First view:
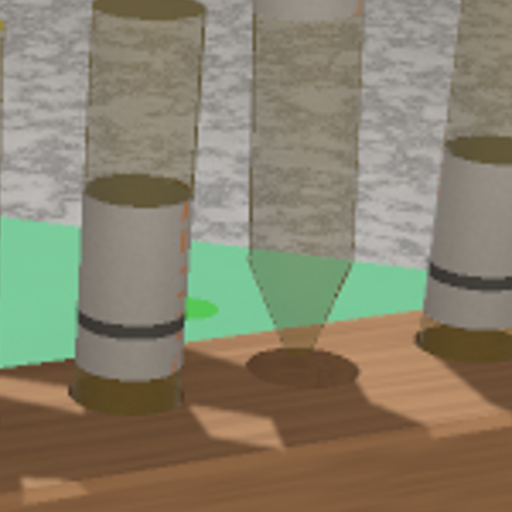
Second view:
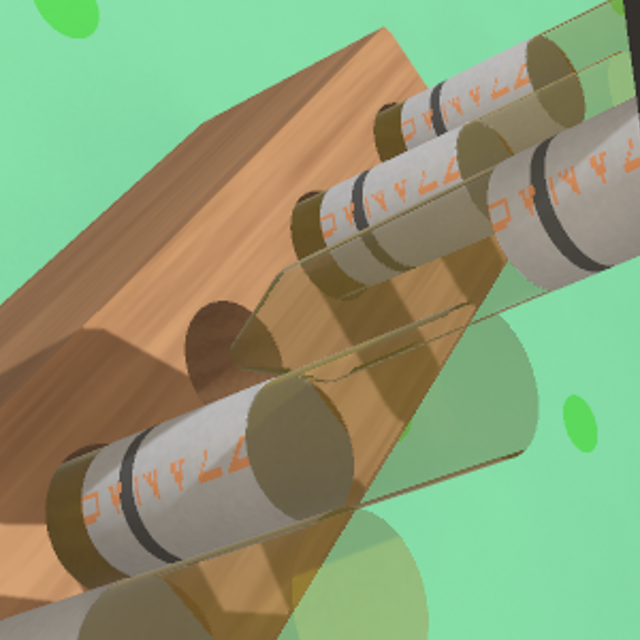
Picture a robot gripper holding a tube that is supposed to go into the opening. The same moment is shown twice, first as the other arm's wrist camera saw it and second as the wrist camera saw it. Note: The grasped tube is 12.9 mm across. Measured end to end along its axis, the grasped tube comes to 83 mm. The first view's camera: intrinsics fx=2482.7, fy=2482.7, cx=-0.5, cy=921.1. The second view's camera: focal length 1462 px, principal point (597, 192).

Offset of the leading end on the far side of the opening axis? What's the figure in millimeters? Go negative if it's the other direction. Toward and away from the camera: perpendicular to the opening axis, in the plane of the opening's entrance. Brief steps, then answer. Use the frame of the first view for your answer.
The first view: leading end at (297, 352), opening at (302, 367)
The second view: leading end at (241, 355), opening at (236, 363)
Let g be the gap along the axis, d the offset away from the first view's camera, and s the offset to the right in the first view
s ≈ -0.8 mm
In the first view it looks 1.9 mm out along the axis: 0.94 g + 0.35 d = 1.9
In the second view it looks -0.6 mm across the axis (down is positive): -0.98 d + 0.2 s = -0.6
Solving: g = 1.9 mm, d = 0.4 mm
So: 0.4
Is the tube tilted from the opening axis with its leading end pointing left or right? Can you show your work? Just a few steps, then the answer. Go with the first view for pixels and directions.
Leading end at (297, 352)
30 mm back along its center line: (305, 108)
If it were straight, that would be at (321, 109)
The difference has a component of 16.2 px left
At about 8.45 px/mm, that's 16.2 / 8.45 = 1.9 mm
Its back end leans asin(1.9 / 30) = 4° that way, so its leading end points right
So: Right
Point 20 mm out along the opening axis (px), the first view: (318, 210)
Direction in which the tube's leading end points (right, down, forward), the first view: [0.03, 0.84, 0.54]
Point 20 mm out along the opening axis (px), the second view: (374, 306)
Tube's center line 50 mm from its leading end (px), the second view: (607, 190)
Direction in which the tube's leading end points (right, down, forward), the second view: [-0.78, 0.35, 0.52]
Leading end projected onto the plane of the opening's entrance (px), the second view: (229, 360)
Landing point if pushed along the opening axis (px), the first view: (296, 366)
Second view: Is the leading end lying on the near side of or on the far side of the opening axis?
Near side
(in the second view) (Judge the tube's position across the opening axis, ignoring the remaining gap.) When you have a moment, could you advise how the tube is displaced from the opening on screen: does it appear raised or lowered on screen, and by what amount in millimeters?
Raised, 0.6 mm
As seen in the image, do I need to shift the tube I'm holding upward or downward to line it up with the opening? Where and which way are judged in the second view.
downward
